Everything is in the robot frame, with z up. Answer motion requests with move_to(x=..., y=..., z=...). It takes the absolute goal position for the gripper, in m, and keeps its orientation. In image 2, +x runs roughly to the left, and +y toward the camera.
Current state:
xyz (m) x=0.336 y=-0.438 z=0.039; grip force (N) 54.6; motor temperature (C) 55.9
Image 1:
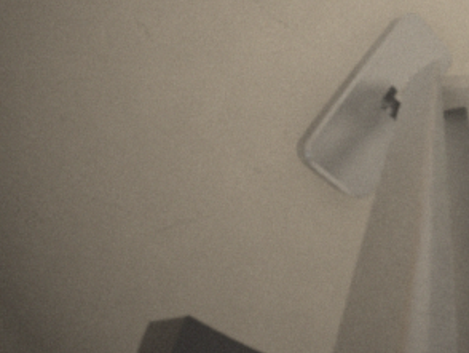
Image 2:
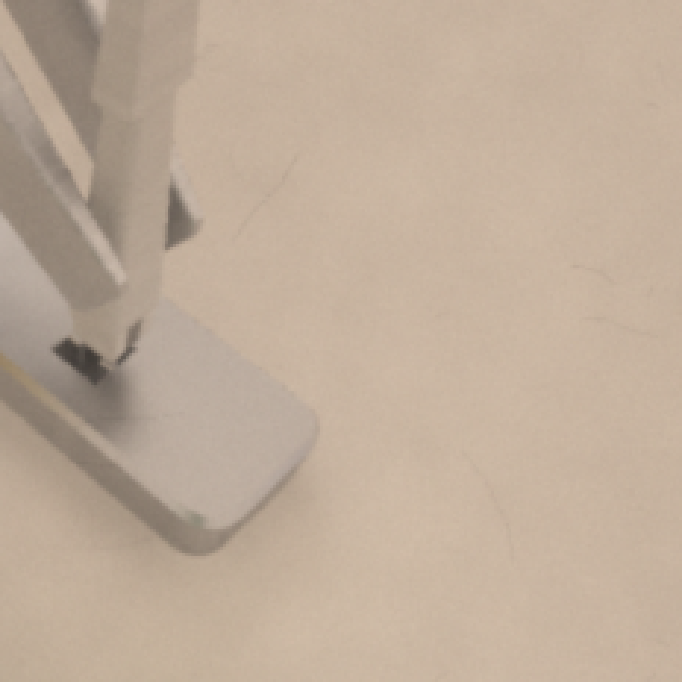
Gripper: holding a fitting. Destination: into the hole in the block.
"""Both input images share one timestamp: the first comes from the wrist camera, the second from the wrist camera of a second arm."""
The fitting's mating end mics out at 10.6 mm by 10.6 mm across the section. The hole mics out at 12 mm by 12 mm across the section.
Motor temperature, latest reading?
55.9 C
